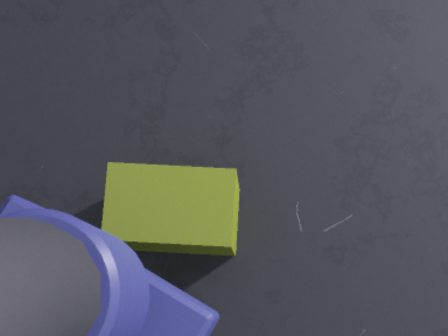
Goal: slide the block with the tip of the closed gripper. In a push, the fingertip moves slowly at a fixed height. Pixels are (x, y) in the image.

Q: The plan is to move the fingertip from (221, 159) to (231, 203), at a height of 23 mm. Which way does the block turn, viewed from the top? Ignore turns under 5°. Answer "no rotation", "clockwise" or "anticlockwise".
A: clockwise
